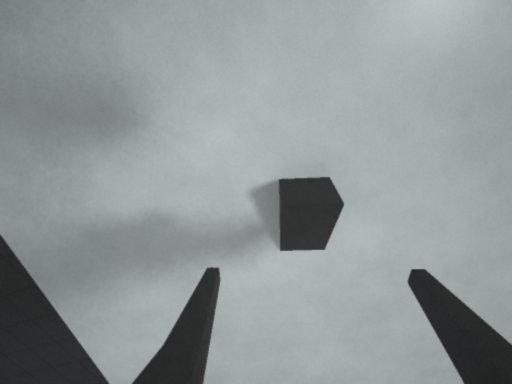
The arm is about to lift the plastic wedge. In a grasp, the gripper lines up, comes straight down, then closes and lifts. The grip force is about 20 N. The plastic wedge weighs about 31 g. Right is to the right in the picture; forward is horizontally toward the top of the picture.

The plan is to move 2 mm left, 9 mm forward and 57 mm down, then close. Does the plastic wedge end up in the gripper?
Yes

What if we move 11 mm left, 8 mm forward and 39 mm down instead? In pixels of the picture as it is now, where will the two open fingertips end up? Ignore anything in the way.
[209, 209] and [356, 209]

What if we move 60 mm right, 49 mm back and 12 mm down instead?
[340, 326] and [487, 328]
